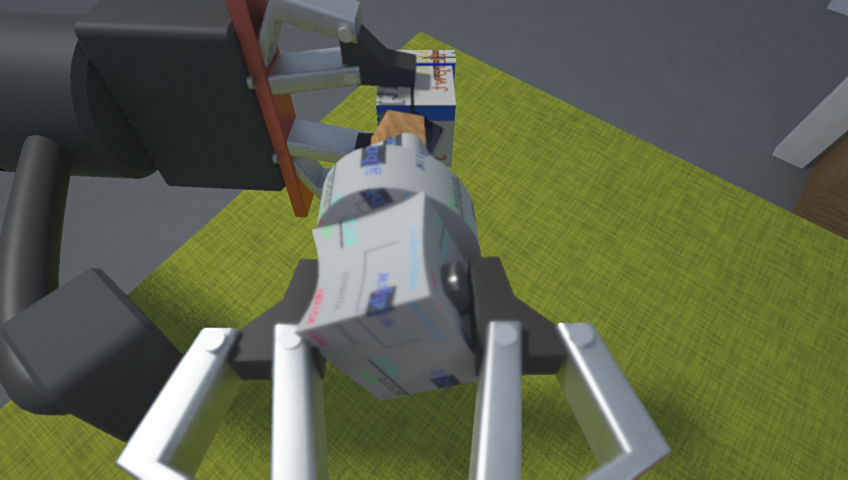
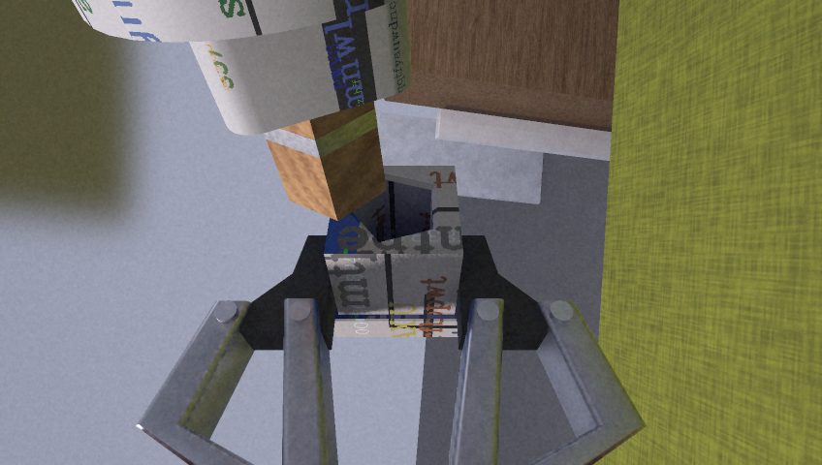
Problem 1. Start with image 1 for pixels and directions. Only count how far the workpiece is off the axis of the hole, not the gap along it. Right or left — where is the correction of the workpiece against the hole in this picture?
Right

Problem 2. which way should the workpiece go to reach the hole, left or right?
right

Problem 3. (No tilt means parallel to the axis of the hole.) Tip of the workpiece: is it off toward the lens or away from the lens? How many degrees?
Away from the lens, 4°

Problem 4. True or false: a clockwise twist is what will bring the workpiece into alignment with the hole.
True

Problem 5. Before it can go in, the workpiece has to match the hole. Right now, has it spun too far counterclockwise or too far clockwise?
counterclockwise

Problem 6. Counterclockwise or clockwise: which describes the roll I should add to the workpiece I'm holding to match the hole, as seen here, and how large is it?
Clockwise, 24°.

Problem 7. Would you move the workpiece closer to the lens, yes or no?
No

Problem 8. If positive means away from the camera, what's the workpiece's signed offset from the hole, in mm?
-10.6 mm

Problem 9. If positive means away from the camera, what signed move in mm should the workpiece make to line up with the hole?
+10.6 mm
